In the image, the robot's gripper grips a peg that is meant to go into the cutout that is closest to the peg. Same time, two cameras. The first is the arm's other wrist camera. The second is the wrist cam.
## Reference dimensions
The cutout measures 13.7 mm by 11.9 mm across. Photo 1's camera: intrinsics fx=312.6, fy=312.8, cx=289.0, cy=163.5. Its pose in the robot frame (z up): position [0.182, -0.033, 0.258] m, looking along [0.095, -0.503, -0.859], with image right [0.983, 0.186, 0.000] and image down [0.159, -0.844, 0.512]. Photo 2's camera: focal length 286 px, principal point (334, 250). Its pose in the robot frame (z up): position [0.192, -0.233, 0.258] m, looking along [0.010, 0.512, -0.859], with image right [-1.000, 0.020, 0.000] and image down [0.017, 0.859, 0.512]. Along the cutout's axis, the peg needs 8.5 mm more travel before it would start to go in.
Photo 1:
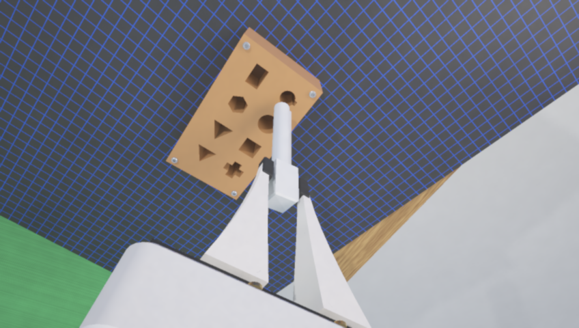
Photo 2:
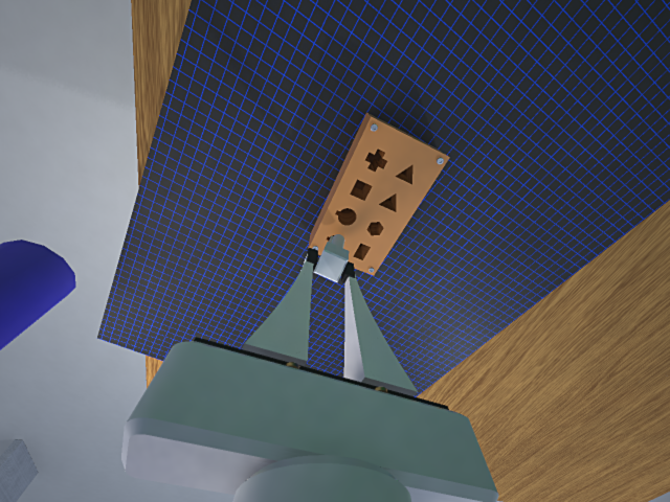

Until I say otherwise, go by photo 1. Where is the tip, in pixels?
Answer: (281, 108)

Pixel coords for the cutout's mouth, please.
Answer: (287, 98)

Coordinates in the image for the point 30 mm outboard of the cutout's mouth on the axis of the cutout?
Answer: (287, 113)

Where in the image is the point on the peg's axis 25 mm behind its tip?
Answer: (281, 132)

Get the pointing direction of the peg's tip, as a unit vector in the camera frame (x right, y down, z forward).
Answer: [0.00, -0.76, 0.65]

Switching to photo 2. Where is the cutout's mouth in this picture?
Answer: (334, 241)

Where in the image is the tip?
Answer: (338, 240)

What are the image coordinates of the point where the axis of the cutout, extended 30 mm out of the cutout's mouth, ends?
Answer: (334, 259)

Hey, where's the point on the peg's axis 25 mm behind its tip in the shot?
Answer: (336, 246)

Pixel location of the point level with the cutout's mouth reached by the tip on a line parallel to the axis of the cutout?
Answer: (338, 235)

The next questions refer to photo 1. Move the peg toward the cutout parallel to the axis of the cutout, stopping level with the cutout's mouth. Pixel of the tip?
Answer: (282, 104)

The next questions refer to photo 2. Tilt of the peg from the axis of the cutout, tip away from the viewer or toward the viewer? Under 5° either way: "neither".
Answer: away

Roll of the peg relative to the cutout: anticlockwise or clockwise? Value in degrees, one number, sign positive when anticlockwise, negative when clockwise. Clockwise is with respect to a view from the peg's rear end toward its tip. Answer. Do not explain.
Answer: 1

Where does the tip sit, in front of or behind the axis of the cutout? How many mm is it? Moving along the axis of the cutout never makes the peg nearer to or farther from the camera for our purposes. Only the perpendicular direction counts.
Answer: 5 mm in front

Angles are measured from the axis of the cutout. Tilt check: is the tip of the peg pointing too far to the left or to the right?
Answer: right

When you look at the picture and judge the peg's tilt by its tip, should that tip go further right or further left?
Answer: The tip should go further left.
